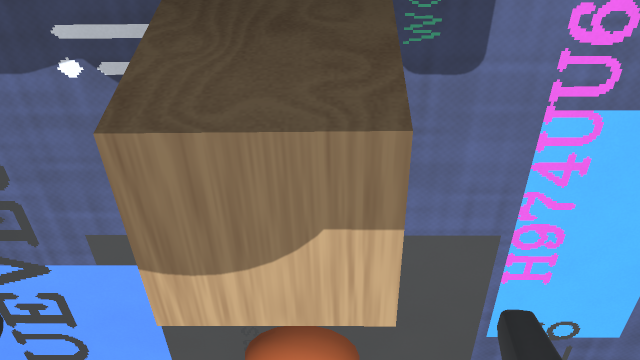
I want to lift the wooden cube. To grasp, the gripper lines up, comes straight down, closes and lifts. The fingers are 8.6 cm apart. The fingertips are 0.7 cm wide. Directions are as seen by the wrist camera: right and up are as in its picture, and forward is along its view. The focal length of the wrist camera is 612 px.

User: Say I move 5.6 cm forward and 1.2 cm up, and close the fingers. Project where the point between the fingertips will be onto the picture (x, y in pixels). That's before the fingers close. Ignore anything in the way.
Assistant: (271, 223)

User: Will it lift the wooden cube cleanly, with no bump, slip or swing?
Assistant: Yes
